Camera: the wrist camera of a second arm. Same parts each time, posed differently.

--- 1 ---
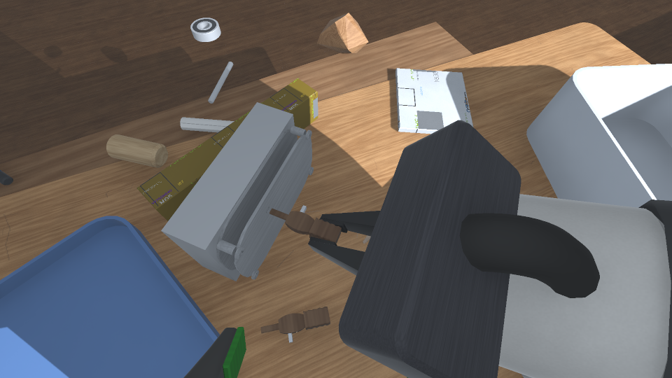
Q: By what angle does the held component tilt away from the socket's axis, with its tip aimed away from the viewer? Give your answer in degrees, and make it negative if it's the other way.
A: 0

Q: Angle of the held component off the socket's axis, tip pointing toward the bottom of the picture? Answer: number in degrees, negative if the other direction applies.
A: 0
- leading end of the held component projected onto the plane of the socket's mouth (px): (268, 209)

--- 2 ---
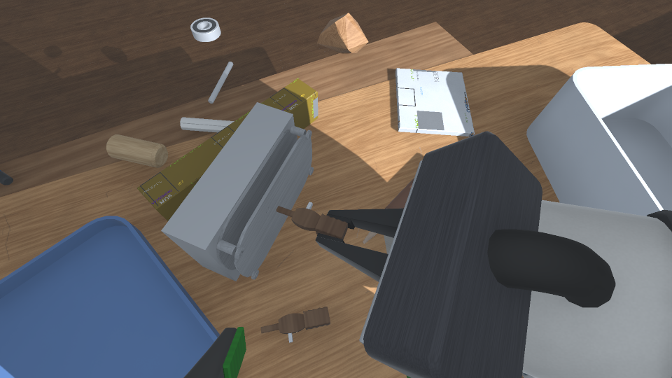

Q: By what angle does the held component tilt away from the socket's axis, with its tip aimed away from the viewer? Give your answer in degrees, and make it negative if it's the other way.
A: 3

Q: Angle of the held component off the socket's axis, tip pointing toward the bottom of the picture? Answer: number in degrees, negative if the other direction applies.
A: 1
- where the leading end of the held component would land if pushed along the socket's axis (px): (270, 205)

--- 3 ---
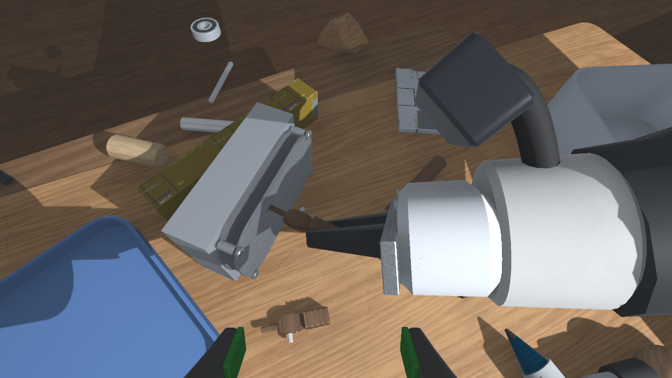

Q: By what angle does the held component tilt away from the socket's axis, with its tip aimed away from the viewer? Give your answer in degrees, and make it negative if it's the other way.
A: -1

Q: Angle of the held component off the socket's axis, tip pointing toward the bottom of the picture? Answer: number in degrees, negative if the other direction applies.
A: -3
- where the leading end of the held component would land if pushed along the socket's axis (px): (269, 206)

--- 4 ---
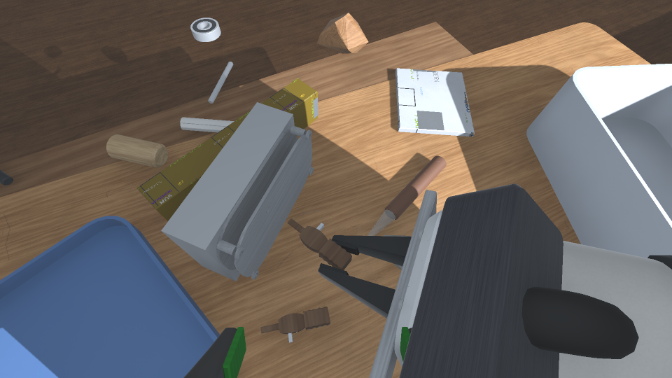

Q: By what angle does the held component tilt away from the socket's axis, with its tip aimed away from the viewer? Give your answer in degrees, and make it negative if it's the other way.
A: 8

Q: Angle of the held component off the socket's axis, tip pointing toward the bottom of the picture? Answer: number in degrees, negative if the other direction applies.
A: -14
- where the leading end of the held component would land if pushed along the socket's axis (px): (269, 212)

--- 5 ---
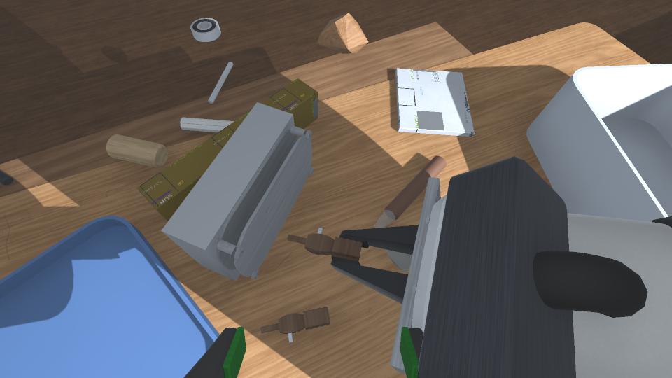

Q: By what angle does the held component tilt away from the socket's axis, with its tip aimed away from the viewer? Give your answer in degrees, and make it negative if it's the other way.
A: -2

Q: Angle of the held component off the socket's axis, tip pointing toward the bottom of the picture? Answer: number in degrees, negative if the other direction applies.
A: 9
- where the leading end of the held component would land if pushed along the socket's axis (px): (261, 226)

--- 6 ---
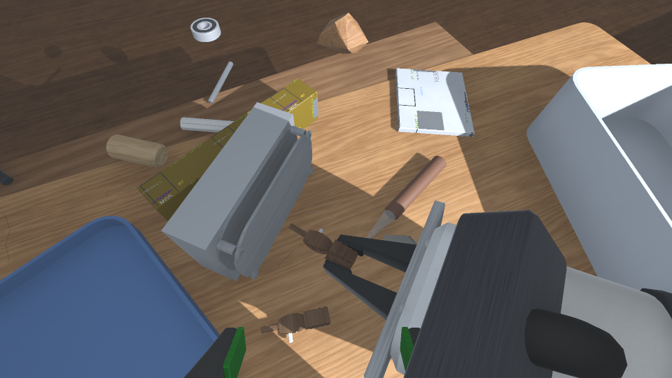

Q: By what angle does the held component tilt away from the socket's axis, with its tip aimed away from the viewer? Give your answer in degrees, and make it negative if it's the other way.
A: -7

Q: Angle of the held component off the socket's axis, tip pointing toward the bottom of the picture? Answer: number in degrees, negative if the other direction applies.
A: -8
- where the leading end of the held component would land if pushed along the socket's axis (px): (266, 216)

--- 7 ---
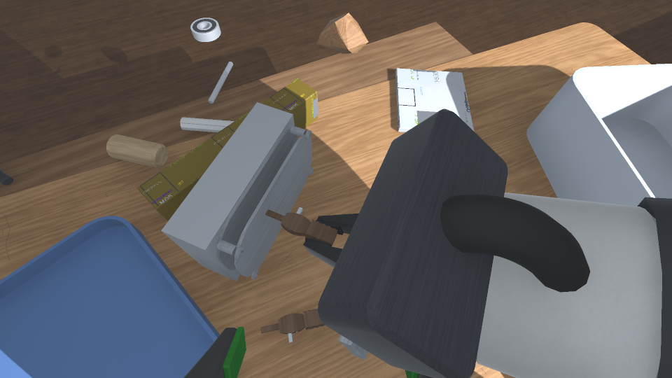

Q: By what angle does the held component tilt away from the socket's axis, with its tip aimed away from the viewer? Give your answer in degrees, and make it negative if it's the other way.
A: -2

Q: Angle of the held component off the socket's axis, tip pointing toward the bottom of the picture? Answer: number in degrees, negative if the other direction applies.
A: -1
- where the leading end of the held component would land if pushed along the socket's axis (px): (266, 212)

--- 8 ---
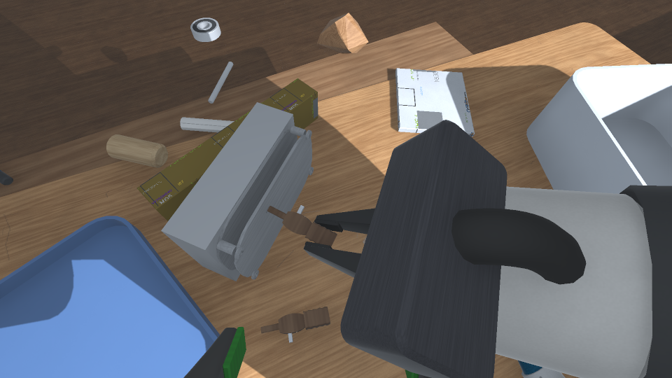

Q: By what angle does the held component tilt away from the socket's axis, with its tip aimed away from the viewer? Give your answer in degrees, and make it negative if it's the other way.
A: -6

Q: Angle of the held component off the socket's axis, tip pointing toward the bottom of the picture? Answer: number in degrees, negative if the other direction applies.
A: -6
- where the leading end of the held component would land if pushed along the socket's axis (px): (268, 208)
